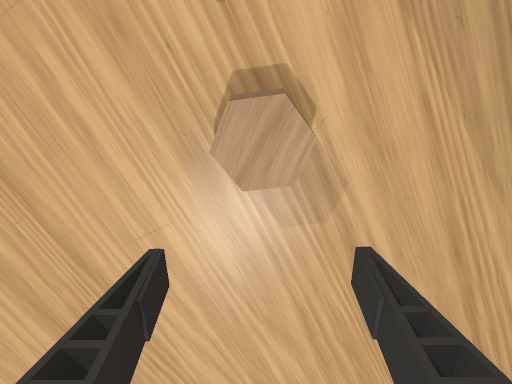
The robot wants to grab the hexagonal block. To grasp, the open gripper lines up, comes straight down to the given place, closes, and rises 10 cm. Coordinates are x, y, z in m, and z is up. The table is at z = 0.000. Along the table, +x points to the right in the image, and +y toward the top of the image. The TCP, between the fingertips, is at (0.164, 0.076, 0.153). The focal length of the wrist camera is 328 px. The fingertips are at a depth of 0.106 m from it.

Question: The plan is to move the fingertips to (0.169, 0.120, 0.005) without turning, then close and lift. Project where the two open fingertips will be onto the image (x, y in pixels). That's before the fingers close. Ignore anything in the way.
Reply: (222, 78) and (311, 77)

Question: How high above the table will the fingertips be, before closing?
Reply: 0.005 m

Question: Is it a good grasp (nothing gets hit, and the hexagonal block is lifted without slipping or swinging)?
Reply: No
